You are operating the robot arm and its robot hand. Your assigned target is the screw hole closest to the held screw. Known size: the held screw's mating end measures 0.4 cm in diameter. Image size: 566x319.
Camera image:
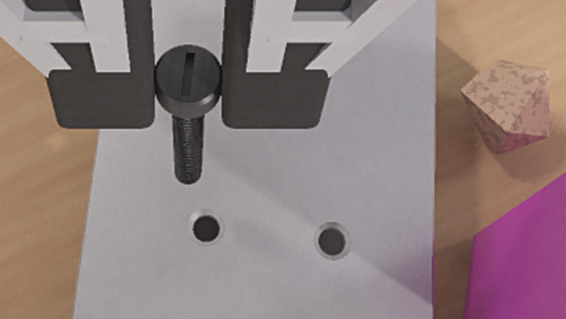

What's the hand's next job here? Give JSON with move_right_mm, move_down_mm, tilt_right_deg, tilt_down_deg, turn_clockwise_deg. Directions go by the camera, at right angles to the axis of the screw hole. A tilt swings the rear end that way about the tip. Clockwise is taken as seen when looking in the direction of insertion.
{"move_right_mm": 2.8, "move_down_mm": 5.9, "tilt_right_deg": 0, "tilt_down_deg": 7, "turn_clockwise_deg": 0}
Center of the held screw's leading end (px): (188, 172)
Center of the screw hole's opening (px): (206, 227)
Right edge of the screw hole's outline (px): (220, 227)
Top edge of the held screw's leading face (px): (188, 159)
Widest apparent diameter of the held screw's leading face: 27 px
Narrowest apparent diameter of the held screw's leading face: 25 px
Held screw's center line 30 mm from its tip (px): (188, 85)
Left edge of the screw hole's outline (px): (192, 227)
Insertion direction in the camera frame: [0.00, 0.33, 0.95]
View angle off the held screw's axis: 19°
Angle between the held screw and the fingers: 7°
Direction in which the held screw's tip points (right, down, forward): [0.00, 0.44, 0.90]
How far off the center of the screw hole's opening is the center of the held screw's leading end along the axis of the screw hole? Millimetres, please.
Hard to tell from nearly end-on: roughly 5 to 20 mm. A side view would help.
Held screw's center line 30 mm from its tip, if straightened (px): (187, 117)
